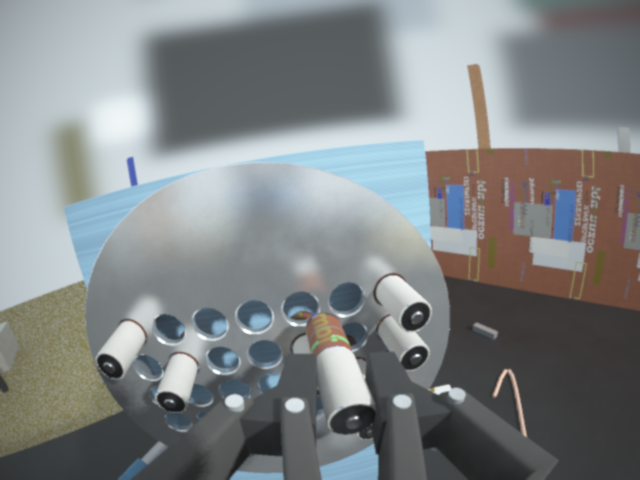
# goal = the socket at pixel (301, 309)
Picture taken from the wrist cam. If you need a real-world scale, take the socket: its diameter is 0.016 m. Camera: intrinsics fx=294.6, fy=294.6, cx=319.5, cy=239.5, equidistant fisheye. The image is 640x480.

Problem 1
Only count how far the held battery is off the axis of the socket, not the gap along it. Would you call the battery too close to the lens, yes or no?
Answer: No
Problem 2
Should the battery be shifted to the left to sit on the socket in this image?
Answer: Yes
